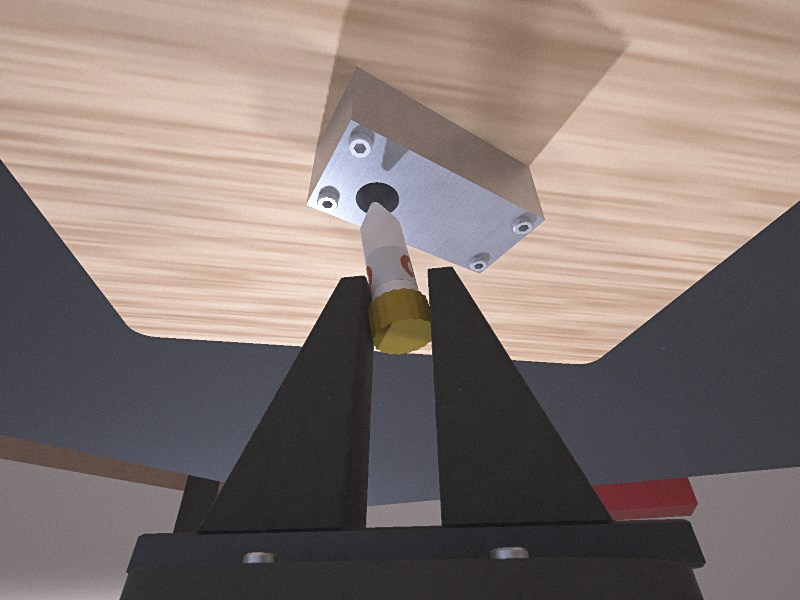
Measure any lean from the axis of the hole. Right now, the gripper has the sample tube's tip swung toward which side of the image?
Left
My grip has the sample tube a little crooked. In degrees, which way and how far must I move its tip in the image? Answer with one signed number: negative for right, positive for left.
-10°
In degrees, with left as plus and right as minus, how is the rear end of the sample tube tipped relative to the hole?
-10°
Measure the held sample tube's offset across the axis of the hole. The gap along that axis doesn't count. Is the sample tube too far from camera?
No
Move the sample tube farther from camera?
Yes
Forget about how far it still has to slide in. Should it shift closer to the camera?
No
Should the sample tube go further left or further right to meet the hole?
right
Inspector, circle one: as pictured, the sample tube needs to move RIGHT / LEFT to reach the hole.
Right
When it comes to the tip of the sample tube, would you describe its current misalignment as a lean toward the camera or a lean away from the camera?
Away
